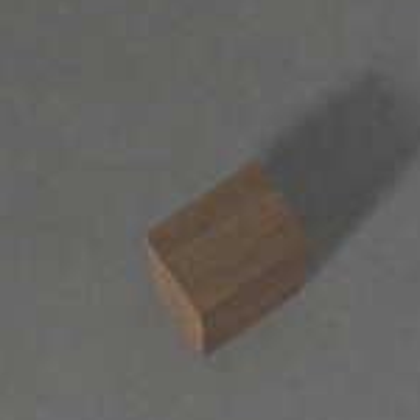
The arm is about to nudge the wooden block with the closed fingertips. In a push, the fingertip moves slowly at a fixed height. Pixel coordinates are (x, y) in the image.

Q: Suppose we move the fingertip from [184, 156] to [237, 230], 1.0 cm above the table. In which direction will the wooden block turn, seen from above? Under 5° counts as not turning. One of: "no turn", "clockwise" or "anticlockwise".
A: clockwise
